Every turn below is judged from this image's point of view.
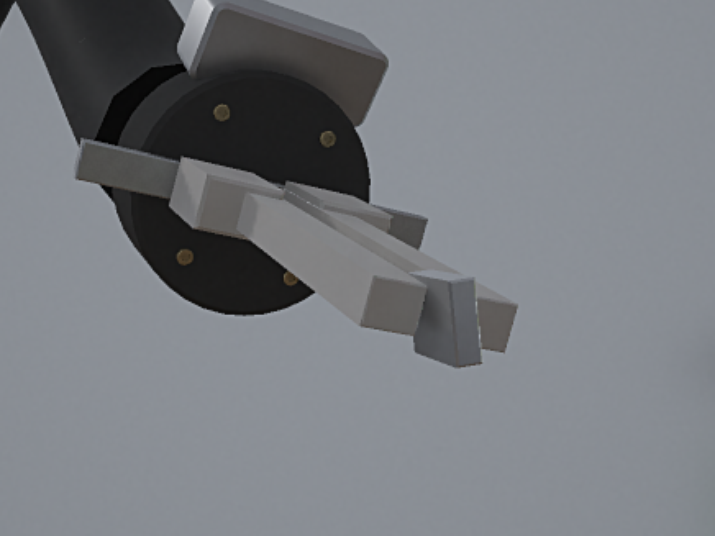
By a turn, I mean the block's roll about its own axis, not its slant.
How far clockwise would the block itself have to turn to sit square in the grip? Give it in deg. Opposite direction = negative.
18

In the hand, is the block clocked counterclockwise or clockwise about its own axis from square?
Counterclockwise
